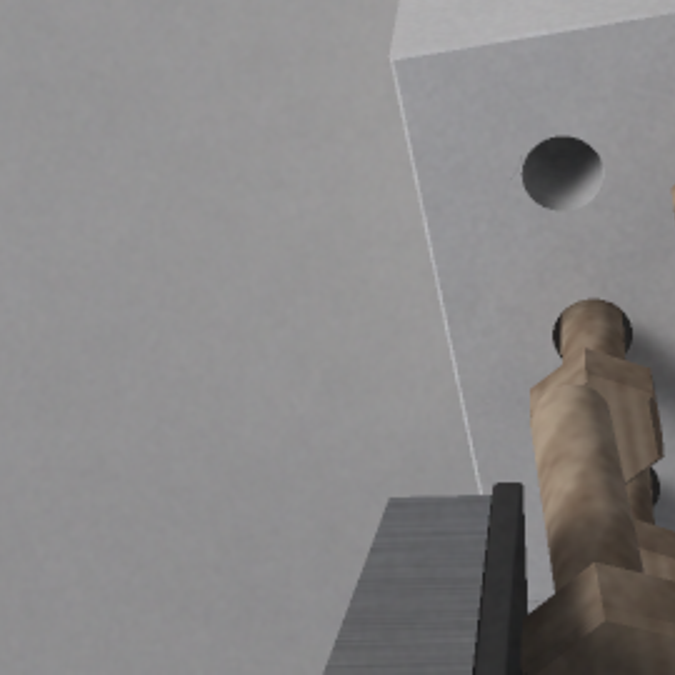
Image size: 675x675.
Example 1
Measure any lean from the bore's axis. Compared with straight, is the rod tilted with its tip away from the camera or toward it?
It's tilted with its tip toward the camera.
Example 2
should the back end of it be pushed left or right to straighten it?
left
